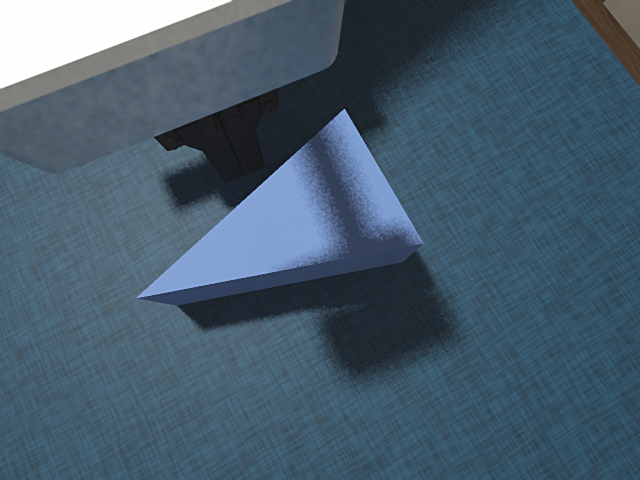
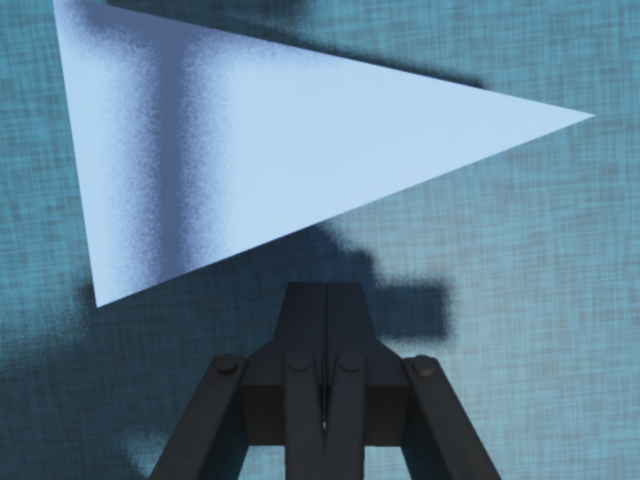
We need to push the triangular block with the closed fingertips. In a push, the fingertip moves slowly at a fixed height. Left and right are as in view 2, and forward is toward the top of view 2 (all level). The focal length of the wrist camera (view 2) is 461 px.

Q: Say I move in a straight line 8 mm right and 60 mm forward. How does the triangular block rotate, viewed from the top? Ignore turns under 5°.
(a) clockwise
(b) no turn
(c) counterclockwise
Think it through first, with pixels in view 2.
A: The push goes from (324, 310) to (354, 89).
In view 2, it goes mostly up.
The center of mass is at (261, 150). Projected to the push's height, it's at (265, 151).
The push's line passes right of the center of mass.
Pushing up, right of the center of mass, turns it counterclockwise.
Answer: c

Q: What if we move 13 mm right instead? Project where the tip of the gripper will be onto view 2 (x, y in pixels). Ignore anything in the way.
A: (372, 310)

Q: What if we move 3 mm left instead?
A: (314, 310)
